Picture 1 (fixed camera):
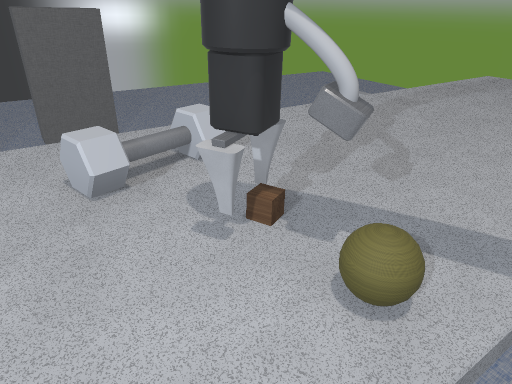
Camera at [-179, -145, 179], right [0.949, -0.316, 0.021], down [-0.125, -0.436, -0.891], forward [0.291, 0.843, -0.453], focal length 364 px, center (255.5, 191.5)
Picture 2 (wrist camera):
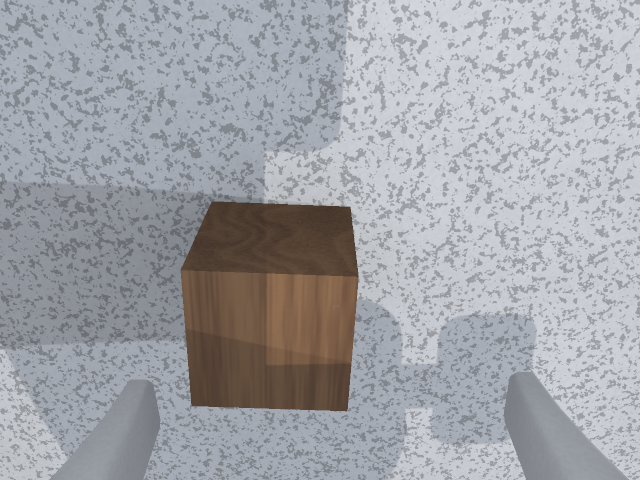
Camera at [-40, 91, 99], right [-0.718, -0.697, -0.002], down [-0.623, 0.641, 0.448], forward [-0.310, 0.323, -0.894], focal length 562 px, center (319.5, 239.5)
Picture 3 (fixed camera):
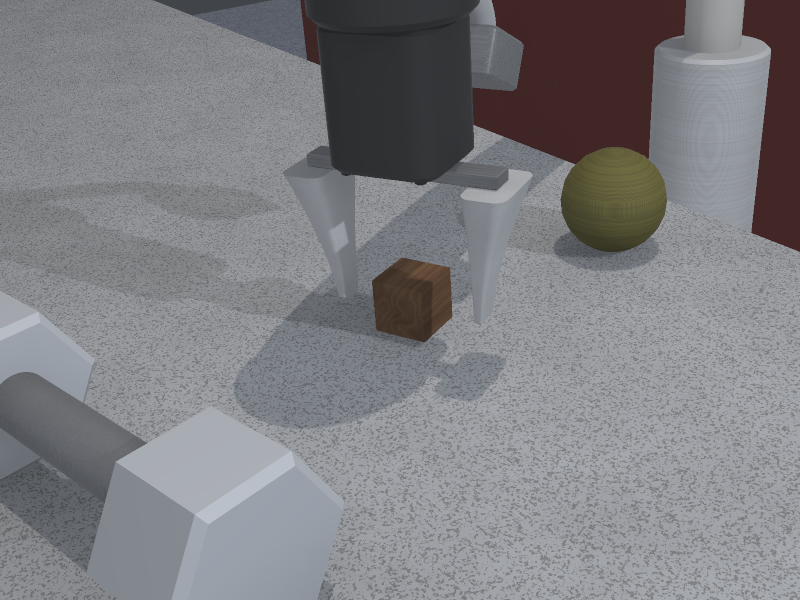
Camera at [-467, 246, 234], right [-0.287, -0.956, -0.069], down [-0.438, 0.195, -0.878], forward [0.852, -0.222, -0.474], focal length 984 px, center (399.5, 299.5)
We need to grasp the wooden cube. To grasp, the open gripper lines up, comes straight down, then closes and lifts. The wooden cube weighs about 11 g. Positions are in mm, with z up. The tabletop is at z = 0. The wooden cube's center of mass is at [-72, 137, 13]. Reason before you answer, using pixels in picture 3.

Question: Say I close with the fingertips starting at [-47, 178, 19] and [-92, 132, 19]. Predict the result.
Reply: Open fingertips: [314, 282] and [434, 305]
Their height above the table: 19 mm
Way in: clear.
The fingers overlap it by 8 mm from their tips.
Width at the pads: 27 mm
Once gripped, the pads press on it about 5° from head-on.
Weight: about 11 g
Center of mass: [413, 299], 11 mm horizontally from the middle of where it's gripped
The pads can hold that.
Answer: It's held firmly, and lifts cleanly.
